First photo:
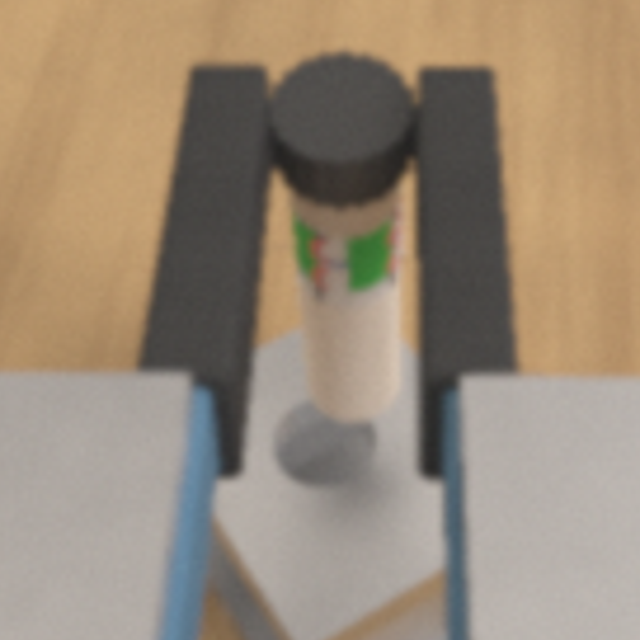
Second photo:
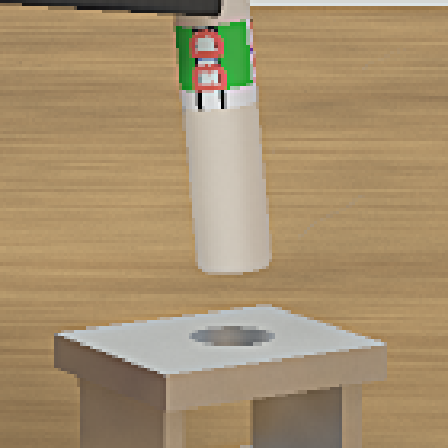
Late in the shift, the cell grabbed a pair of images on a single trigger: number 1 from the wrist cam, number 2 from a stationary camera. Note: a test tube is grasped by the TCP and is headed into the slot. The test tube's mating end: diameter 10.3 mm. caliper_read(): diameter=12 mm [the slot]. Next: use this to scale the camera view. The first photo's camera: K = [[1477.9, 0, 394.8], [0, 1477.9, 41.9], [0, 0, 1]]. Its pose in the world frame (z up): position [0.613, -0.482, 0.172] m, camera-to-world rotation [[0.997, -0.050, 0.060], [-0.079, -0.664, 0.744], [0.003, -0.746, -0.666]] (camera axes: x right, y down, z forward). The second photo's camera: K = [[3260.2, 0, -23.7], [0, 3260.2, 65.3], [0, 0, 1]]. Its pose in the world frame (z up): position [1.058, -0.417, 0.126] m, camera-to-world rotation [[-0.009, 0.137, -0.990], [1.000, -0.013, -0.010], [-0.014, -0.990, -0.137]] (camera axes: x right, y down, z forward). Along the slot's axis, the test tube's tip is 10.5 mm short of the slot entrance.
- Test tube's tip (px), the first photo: [353, 383]
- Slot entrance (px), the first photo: [324, 441]
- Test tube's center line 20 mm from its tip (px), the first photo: [349, 280]
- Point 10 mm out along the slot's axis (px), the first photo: [321, 390]
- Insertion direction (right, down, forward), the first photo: [0.00, 0.75, 0.67]
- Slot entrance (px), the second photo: [232, 336]
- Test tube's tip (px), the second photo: [235, 267]
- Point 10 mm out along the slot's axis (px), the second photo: [232, 265]
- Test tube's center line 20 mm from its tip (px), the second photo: [222, 124]
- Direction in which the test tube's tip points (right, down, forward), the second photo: [0.10, 0.99, 0.12]
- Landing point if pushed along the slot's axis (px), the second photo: [235, 341]
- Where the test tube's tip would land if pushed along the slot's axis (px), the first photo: [355, 438]
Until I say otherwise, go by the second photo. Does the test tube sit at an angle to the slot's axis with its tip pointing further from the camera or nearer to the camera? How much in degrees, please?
0 degrees
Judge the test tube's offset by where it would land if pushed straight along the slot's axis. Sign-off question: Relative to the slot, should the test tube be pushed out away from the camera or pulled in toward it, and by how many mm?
Out away from the camera, 4 mm
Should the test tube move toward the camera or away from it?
away
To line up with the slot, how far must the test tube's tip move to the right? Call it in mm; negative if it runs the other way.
0
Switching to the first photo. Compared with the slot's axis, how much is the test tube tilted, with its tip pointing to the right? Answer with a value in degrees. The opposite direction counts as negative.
1
